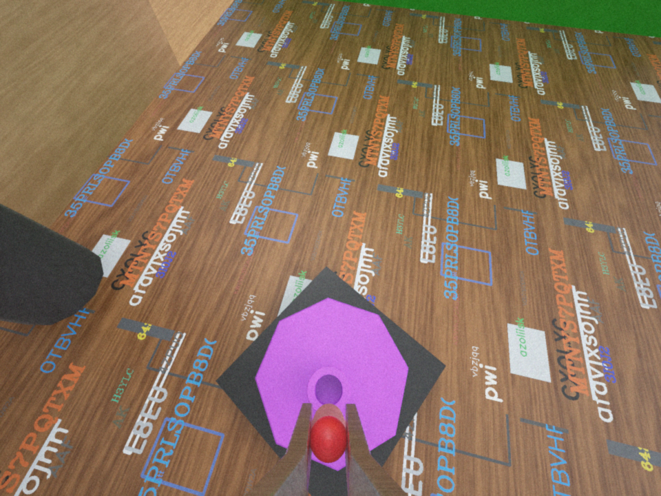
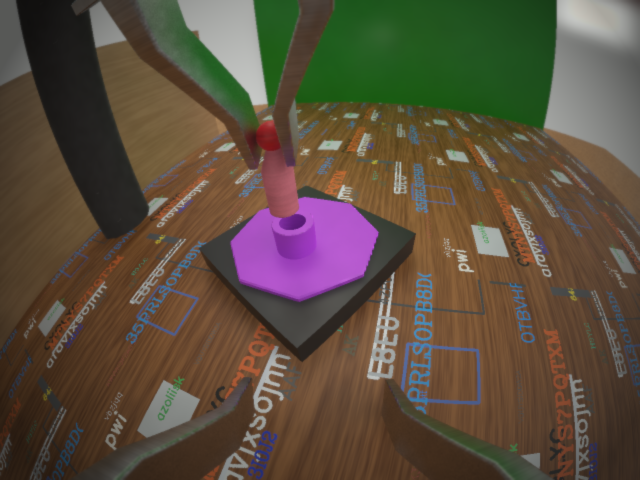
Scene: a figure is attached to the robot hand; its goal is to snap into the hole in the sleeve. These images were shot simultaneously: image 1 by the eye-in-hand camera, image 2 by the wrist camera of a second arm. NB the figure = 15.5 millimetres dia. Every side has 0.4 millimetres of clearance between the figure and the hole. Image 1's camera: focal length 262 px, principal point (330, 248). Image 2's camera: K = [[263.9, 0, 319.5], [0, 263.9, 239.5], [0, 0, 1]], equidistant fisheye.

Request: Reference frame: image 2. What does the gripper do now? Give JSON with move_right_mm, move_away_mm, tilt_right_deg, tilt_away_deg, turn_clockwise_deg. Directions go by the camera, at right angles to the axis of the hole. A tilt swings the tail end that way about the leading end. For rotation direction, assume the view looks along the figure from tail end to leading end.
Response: {"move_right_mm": 3.1, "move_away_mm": 12.7, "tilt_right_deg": 0, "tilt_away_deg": 0, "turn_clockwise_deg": 0}
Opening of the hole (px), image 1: (328, 390)
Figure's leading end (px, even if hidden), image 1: (328, 421)
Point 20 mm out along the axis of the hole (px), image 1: (328, 391)
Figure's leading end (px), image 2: (284, 209)
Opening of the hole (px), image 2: (292, 221)
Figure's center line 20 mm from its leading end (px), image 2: (278, 175)
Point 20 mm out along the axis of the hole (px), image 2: (287, 192)
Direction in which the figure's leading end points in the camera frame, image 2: [0.08, 0.76, 0.65]
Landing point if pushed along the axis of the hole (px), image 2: (289, 235)
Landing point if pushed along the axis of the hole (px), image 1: (328, 416)
